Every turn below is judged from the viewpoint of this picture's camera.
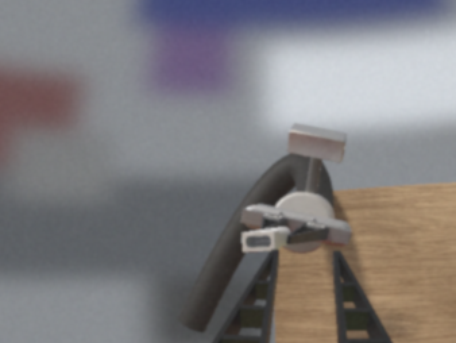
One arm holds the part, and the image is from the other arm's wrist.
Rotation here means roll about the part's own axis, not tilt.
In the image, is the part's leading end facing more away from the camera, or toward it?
Toward
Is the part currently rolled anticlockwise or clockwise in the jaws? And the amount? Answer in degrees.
Anticlockwise, 15 deg
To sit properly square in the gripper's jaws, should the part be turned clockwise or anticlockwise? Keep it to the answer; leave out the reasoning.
Clockwise
